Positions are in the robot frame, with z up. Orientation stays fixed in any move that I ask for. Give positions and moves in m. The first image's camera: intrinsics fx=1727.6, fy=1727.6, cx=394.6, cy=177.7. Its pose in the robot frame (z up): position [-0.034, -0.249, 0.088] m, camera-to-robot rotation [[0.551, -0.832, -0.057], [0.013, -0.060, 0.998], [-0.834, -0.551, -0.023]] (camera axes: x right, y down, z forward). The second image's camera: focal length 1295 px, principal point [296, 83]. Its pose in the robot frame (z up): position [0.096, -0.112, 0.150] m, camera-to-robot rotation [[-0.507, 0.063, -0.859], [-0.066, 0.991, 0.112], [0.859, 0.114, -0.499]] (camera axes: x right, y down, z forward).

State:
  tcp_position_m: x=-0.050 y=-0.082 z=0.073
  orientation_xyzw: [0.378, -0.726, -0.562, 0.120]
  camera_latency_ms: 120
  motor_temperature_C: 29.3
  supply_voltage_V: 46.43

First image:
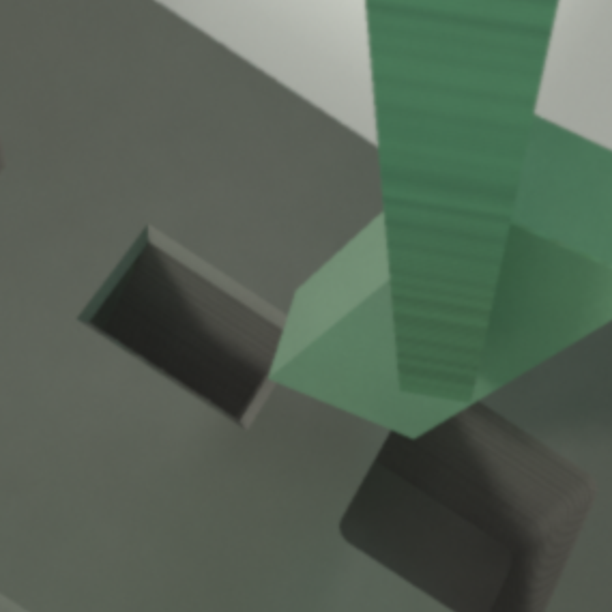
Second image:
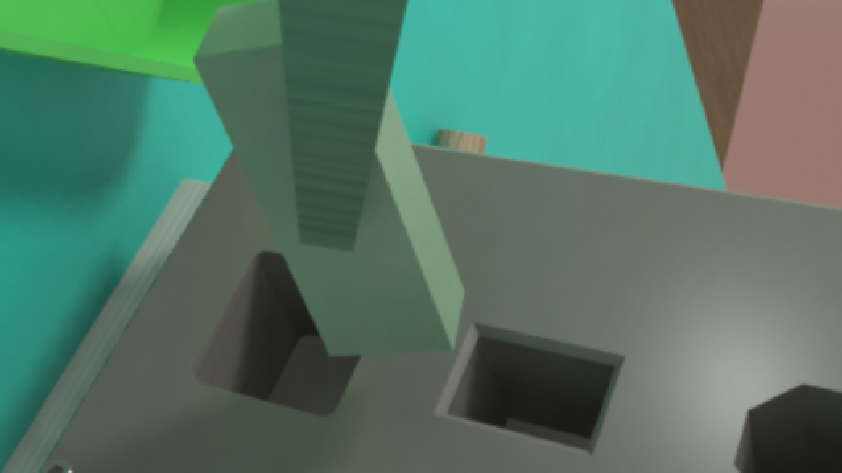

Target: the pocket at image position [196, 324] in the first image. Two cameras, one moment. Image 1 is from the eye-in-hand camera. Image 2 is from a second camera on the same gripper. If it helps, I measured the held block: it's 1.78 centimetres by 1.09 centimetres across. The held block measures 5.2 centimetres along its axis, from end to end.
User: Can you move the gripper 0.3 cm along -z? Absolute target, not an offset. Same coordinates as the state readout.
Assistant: x=-0.050 y=-0.082 z=0.070
